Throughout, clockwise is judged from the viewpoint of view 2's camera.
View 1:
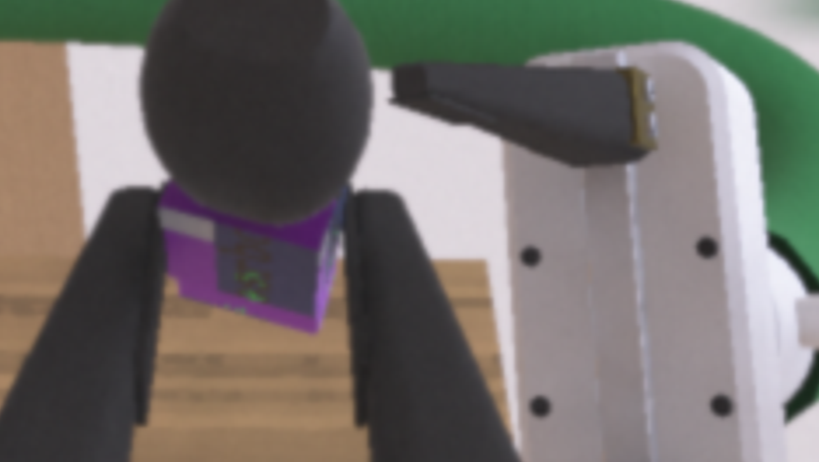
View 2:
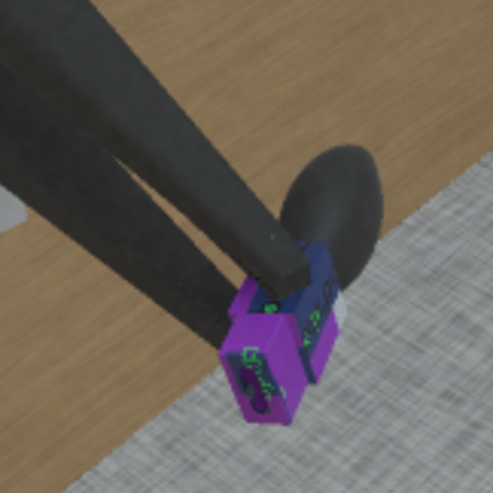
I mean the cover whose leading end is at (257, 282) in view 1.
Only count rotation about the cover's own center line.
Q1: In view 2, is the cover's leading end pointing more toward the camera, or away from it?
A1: toward

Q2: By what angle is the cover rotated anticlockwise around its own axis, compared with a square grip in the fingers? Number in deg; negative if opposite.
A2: +16

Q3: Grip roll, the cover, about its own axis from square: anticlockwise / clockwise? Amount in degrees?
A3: anticlockwise, 16 degrees
